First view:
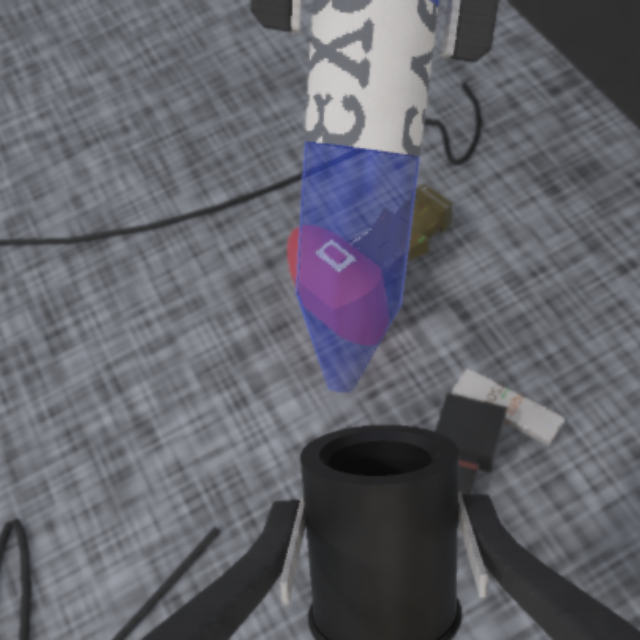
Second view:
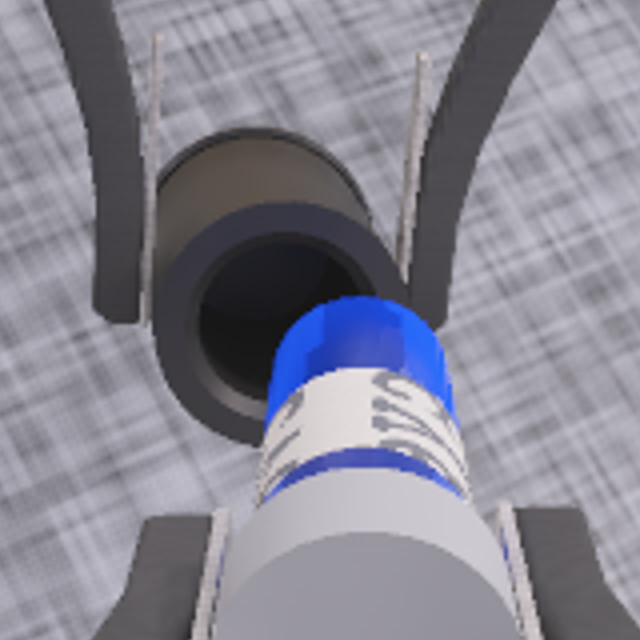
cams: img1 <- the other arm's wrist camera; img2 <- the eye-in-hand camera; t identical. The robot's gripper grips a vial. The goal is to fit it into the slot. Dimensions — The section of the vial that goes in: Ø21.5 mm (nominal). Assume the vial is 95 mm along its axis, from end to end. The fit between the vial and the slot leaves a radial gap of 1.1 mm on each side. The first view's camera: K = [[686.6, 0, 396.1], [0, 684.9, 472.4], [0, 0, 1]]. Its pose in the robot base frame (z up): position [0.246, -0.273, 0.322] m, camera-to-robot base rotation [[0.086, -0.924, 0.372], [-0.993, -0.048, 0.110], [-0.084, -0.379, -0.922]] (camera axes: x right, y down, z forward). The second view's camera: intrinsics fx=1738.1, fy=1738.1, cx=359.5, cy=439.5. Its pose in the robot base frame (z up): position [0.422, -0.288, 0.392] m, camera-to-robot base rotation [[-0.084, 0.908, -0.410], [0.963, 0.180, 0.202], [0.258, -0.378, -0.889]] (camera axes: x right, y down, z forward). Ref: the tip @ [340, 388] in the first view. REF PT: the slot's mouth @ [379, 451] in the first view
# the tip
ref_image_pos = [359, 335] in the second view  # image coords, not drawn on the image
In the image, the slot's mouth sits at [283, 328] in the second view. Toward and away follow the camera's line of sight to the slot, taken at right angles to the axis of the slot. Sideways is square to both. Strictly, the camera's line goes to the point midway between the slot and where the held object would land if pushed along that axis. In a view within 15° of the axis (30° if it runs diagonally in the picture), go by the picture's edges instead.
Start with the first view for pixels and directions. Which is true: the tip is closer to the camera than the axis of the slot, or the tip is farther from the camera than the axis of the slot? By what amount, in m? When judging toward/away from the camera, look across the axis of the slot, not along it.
Closer, 0.0043 m

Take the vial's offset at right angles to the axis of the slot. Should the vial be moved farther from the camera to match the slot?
Yes

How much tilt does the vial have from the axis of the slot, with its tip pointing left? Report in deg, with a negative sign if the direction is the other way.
8.1

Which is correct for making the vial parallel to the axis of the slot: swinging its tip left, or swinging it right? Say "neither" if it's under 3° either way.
Right
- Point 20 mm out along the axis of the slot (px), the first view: [376, 366]
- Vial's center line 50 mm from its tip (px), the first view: [364, 130]
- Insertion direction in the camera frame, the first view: [0.02, 0.91, 0.40]
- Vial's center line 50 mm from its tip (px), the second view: [362, 475]
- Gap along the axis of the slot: 0.0167 m
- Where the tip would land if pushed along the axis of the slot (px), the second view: [342, 299]
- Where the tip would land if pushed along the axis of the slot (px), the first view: [344, 460]
